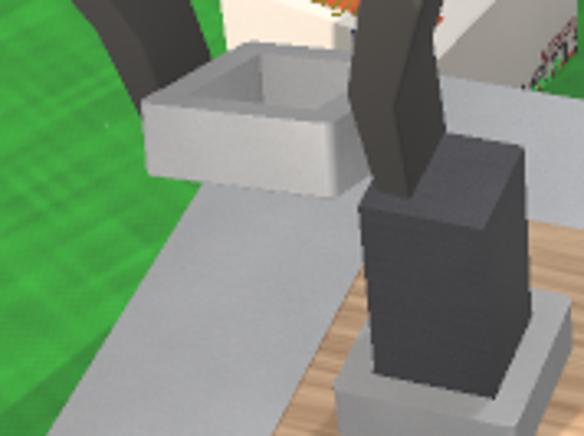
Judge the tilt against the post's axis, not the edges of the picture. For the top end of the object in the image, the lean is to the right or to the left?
right
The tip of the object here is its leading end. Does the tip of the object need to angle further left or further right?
Further right
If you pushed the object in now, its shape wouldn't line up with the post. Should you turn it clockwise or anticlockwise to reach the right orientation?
Turn it anticlockwise.
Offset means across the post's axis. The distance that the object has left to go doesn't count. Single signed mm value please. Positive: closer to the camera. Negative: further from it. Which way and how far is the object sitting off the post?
14.8
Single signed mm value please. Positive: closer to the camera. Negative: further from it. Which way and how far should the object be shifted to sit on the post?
-14.8
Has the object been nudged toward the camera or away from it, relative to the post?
Toward it
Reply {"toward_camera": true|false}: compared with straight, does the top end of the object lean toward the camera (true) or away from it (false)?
{"toward_camera": false}
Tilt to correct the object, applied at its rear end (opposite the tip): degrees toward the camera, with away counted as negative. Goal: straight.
21°
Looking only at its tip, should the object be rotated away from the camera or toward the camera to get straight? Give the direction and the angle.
Away from the camera, 21°
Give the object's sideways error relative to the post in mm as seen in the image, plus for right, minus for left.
-23.8 mm
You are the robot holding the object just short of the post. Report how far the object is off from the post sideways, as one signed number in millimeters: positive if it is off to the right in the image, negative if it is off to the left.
-23.8 mm
